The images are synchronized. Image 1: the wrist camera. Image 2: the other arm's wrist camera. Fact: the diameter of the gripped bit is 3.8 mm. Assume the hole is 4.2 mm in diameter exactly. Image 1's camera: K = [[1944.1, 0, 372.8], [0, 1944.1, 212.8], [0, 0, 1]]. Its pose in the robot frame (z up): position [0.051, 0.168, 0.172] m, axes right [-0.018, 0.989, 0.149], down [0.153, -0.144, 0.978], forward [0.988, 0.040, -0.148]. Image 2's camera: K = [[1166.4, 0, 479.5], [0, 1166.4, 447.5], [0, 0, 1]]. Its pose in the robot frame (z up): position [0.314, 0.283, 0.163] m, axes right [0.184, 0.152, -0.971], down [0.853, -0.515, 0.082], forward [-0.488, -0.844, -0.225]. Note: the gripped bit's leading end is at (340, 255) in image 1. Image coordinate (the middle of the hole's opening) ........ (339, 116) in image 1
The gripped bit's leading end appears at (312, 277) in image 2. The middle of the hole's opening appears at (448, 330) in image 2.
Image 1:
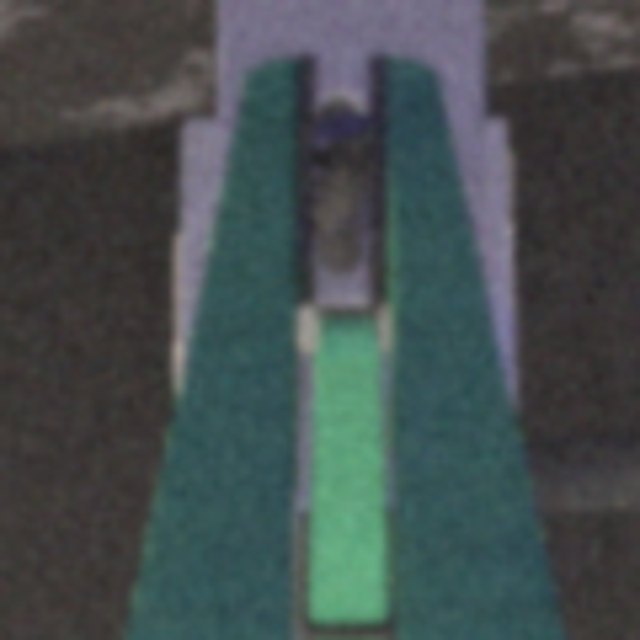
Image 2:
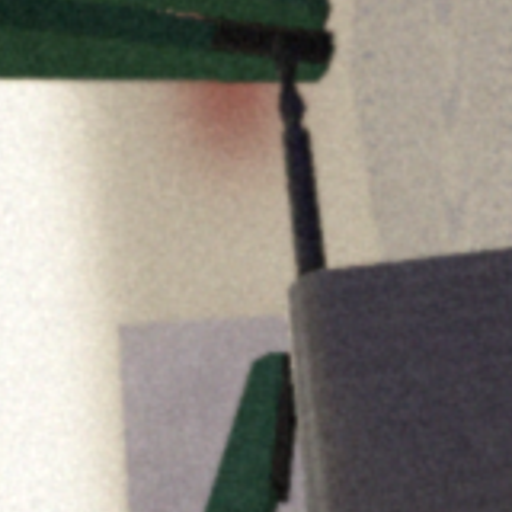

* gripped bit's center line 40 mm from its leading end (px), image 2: (285, 49)
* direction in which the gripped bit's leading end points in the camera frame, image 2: [0.16, 0.86, -0.49]
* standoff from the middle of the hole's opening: 10 mm
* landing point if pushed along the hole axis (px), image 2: (320, 346)
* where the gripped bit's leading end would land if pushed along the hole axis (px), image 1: (341, 272)
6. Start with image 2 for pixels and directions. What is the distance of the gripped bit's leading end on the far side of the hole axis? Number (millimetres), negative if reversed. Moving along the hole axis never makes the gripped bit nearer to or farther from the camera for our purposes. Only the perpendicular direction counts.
-1
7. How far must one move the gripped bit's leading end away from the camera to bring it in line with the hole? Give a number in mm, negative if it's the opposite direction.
1
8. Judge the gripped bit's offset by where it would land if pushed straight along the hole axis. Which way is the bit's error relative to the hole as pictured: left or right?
Left
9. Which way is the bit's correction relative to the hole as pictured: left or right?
Right
